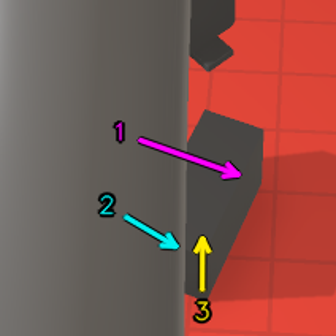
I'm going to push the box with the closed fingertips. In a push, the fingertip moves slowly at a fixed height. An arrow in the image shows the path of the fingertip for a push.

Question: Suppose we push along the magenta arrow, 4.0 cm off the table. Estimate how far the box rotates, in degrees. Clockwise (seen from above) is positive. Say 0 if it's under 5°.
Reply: 53

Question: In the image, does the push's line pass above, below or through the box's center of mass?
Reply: Above it

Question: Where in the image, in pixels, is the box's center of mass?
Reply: (205, 205)

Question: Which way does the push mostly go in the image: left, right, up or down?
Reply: right
